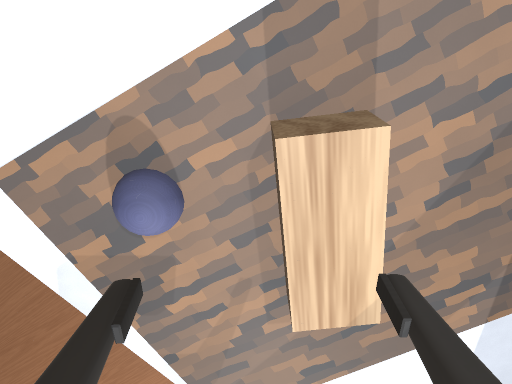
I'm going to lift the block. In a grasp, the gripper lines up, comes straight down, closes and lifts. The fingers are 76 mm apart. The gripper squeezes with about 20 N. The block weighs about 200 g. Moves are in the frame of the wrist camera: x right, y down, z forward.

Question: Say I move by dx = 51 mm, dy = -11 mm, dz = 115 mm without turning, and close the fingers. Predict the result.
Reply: It's held firmly, and lifts cleanly.

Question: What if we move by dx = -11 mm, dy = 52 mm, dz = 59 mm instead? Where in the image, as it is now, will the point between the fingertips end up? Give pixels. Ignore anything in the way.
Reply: (236, 356)
